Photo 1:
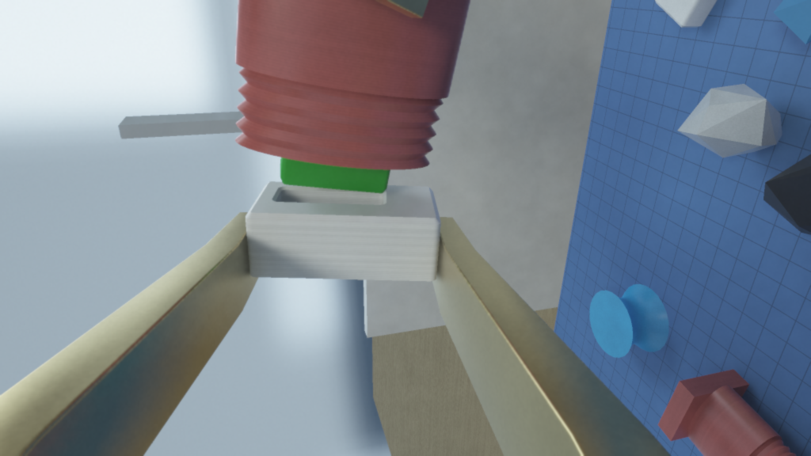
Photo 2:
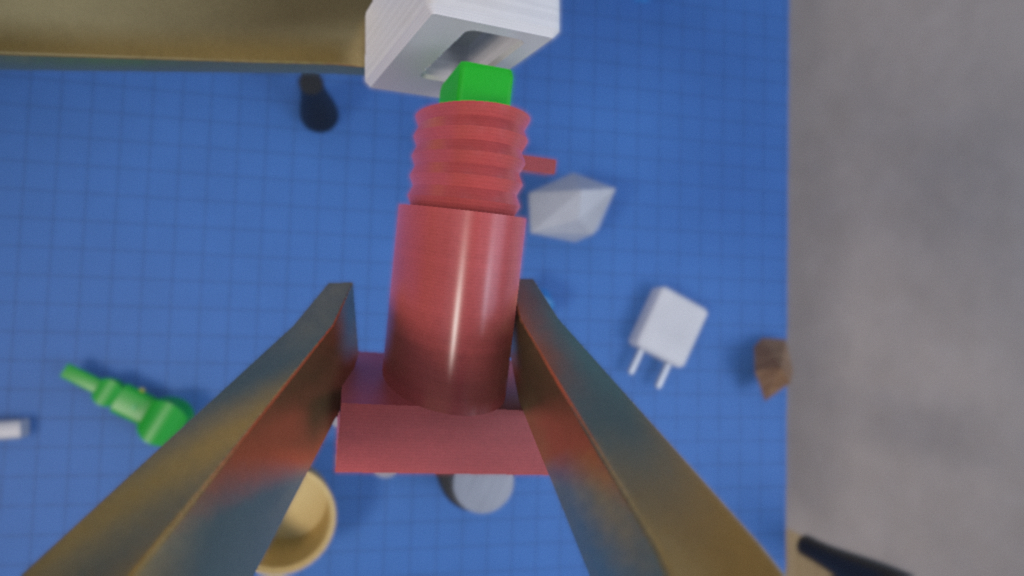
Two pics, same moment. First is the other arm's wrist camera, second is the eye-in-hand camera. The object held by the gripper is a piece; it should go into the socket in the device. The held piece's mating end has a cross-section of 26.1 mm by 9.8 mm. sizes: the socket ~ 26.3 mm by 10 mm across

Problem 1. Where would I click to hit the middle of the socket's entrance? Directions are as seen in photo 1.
[331, 195]
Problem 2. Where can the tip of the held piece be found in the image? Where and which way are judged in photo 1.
[332, 181]
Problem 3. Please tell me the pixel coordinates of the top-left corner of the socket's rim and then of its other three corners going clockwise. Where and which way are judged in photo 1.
[281, 186], [383, 190], [383, 204], [274, 200]
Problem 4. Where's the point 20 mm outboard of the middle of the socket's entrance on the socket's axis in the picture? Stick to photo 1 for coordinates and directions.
[330, 115]
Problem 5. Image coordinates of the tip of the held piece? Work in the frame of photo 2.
[474, 78]
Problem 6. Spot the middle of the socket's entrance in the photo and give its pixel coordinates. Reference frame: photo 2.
[468, 60]
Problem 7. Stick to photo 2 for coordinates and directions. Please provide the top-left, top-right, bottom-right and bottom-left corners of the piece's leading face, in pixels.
[461, 60], [513, 69], [484, 92], [441, 85]
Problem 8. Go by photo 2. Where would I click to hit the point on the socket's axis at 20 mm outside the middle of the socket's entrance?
[467, 164]
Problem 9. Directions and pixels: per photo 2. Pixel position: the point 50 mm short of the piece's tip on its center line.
[446, 332]
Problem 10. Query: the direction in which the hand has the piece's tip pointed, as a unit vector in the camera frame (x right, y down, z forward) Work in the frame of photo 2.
[0.12, -0.99, -0.10]
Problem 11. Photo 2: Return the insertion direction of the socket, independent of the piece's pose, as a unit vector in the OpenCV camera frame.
[0.01, -1.00, 0.01]
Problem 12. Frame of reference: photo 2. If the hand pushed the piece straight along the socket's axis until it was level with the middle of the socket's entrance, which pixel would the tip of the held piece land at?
[474, 62]
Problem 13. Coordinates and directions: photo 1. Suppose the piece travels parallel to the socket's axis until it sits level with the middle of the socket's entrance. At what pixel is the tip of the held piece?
[333, 193]
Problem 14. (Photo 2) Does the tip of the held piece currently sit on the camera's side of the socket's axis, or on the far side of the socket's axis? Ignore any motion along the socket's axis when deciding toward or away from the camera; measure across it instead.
Far side
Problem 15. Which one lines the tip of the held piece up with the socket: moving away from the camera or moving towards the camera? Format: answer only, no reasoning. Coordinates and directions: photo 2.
Towards
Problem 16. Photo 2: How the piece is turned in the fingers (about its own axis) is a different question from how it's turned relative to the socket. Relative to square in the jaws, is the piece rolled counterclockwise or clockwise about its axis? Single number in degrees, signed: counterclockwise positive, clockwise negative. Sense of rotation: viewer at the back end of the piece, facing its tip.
-10
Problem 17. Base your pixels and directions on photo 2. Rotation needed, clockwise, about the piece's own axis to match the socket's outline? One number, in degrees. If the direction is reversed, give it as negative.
+11
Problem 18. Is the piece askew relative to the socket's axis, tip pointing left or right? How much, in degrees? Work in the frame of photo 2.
Right, 6°
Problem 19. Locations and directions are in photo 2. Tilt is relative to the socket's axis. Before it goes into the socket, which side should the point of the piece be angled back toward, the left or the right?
It should be angled back toward the left.
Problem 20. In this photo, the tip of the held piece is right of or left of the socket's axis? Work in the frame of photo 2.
Right
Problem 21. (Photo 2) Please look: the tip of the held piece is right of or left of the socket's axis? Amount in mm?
Right, 1 mm
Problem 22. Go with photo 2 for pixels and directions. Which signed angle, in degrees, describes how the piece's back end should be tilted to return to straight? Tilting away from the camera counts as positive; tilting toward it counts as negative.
-7°
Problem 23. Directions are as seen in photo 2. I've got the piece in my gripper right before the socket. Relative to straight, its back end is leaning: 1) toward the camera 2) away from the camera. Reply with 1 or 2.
2
